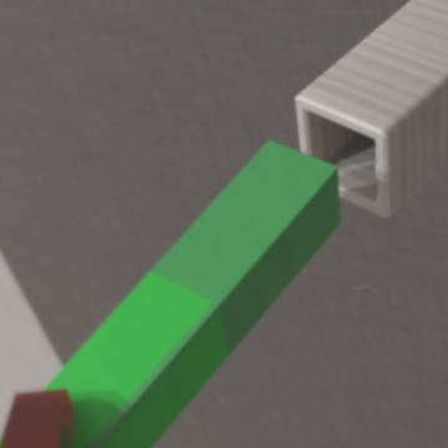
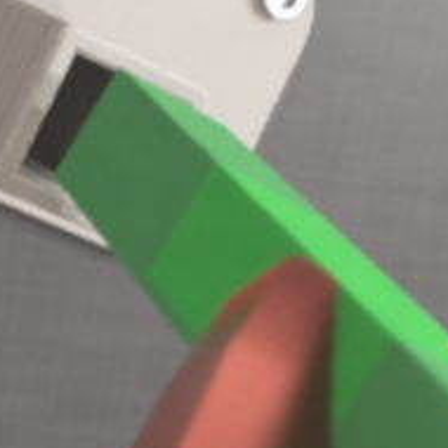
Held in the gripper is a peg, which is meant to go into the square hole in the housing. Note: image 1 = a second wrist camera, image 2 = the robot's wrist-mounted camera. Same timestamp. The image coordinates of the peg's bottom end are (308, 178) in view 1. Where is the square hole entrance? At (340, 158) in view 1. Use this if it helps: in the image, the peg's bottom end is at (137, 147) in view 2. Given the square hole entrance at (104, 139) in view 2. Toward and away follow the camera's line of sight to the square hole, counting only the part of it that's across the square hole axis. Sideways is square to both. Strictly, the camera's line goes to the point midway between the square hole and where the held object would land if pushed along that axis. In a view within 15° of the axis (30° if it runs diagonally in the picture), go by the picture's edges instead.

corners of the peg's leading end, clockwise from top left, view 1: (277, 142), (336, 165), (338, 213), (282, 190)
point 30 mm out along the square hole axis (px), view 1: (177, 302)
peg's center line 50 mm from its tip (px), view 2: (370, 398)
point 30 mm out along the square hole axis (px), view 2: (257, 231)
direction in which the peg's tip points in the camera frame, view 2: [-0.37, -0.33, 0.87]
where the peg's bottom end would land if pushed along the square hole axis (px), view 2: (112, 133)
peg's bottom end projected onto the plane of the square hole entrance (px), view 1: (336, 154)
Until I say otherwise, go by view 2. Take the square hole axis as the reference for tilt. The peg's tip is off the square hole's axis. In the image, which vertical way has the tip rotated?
Up
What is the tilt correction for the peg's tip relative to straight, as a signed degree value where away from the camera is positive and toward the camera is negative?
-2°
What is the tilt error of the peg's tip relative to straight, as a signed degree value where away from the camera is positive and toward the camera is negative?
+2°
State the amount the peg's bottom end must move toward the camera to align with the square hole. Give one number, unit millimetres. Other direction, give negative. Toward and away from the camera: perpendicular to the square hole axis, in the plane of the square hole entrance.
0.4
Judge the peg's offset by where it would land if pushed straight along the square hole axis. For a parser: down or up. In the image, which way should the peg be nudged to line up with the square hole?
down
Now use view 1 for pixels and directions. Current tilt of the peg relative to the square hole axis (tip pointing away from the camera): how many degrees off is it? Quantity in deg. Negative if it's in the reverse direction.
2
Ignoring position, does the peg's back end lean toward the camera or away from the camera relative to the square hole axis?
toward
